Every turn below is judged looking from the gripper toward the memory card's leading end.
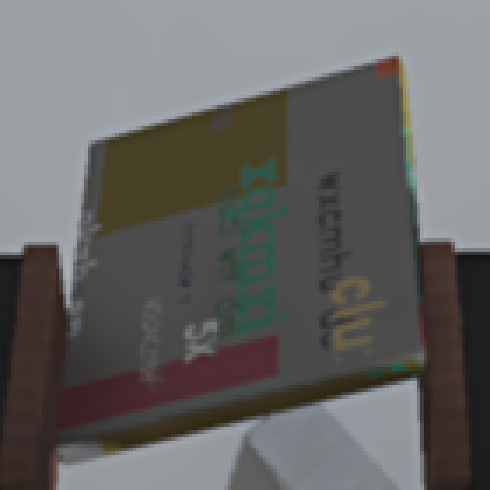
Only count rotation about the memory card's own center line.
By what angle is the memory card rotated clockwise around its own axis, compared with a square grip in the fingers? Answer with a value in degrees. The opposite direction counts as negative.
-18.5
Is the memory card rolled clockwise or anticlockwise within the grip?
Anticlockwise
